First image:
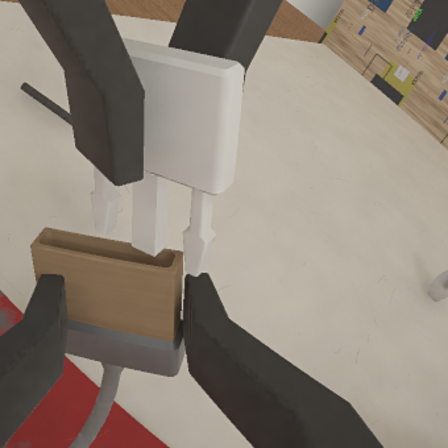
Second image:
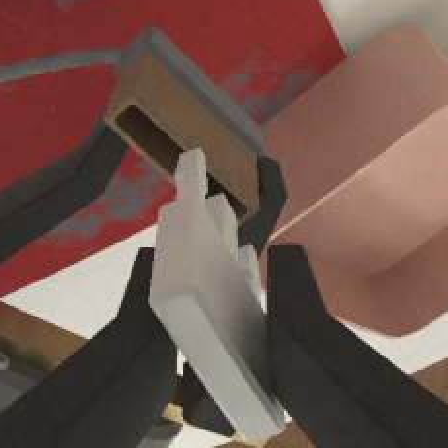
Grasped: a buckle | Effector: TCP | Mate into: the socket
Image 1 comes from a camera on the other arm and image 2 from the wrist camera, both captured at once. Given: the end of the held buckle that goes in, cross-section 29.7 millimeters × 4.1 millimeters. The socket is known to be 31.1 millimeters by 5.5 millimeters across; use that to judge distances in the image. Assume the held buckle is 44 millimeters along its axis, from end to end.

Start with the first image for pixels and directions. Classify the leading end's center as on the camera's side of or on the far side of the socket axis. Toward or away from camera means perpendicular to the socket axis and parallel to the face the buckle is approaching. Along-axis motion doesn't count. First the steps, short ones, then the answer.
The first image: leading end at x=148, y=248, socket at x=105, y=248
The second image: leading end at x=219, y=207, socket at x=182, y=167
Let g be the gap along the axis, d the offset away from the first image's camera, and s the offset to the right in the first image
s ≈ 9.4 mm
In the first image it looks -0.6 mm out along the axis: 0.79 g + 0.61 d - 0.03 s = -0.6
In the second image it looks 6.5 mm out along the axis: 0.49 g - 0.82 d + 0.28 s = 6.5
Solving: g = 2.2 mm, d = -3.4 mm
So: Camera's side

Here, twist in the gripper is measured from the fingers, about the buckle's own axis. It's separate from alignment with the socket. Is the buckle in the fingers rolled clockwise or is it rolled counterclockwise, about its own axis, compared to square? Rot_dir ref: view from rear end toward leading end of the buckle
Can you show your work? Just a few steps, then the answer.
Across its leading end, its midline runs from x=100, y=226 to x=202, y=271
Square in the fingers, that would run from x=118, y=217 to x=183, y=283
So it's rolled about 23° counterclockwise
So: Counterclockwise

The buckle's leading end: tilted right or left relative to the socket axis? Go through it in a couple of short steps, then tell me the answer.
Leading end at x=148, y=248
30 mm back along its center line: x=152, y=121
If it were straight, that would be at x=146, y=121
The difference has a component of 6.0 px right
At about 5.31 px/mm, that's 6.0 / 5.31 = 1.1 mm
Its rear end leans asin(1.1 / 30) = 2° that way, so its leading end points left
So: Left

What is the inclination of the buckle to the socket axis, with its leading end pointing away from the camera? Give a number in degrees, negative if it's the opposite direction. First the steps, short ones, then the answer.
If it were straight, the buckle would be seen about 52° from end-on
It's seen about 52° from end-on
Its rear end leans 52 - 52 = 0°
So: 0

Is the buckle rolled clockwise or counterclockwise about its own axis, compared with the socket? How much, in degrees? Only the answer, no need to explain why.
Clockwise, 20 degrees

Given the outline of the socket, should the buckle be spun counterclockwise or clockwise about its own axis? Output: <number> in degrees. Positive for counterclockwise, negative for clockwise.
+20

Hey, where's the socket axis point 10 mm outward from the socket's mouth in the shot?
x=102, y=212

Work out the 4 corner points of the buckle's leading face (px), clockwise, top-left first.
x=94, y=230, x=106, y=222, x=207, y=266, x=196, y=277

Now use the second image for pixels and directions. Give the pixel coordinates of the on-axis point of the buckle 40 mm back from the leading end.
x=221, y=355

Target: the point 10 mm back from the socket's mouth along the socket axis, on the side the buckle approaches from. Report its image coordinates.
x=178, y=194

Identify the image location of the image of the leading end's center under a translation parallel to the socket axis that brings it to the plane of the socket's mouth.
x=219, y=200

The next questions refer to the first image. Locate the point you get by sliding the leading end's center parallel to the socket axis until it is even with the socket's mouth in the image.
x=148, y=256
